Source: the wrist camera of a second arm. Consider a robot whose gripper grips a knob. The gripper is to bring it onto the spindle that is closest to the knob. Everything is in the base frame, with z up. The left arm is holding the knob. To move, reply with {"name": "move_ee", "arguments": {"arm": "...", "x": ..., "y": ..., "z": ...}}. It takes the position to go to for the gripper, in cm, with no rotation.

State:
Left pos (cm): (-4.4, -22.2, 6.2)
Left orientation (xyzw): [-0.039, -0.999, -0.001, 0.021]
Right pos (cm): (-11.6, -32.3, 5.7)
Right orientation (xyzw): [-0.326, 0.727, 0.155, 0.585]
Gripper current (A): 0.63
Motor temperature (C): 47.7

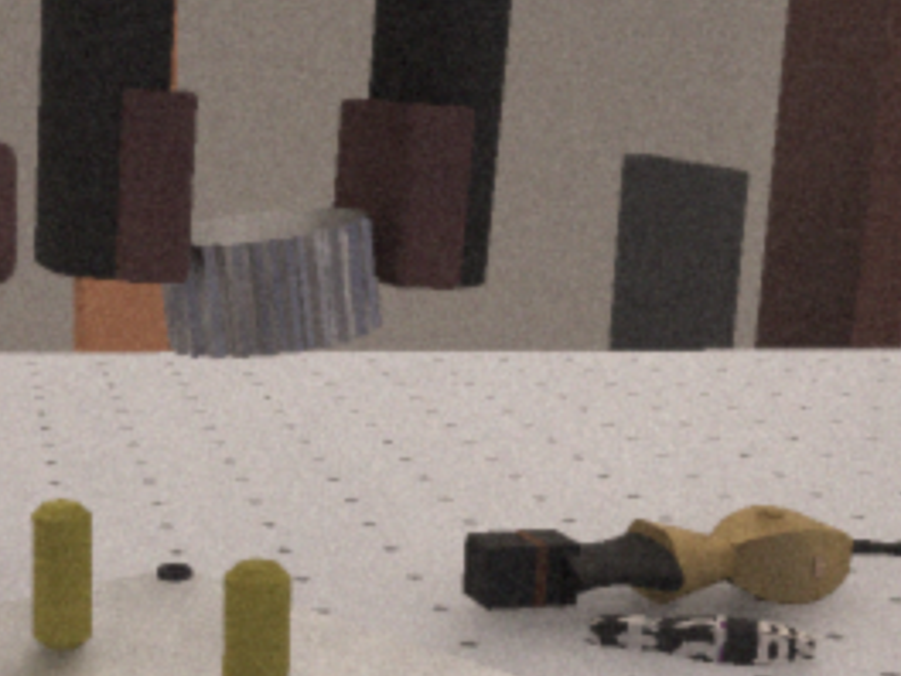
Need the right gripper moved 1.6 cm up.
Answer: {"name": "move_ee", "arguments": {"arm": "right", "x": -11.6, "y": -32.3, "z": 7.3}}
